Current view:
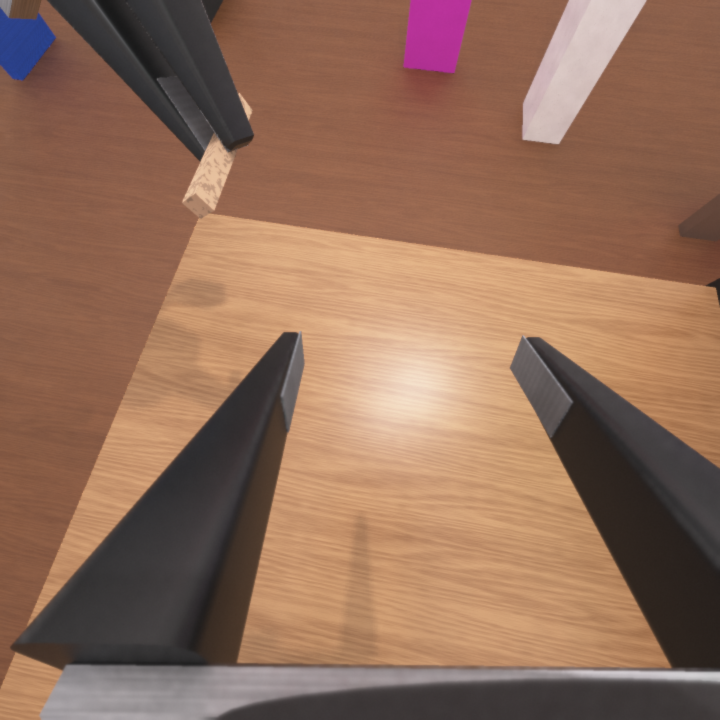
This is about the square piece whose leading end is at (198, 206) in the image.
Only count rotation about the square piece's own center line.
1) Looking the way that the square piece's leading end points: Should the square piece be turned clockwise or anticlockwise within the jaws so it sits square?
clockwise
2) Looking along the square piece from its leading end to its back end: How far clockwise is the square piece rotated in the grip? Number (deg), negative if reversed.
6
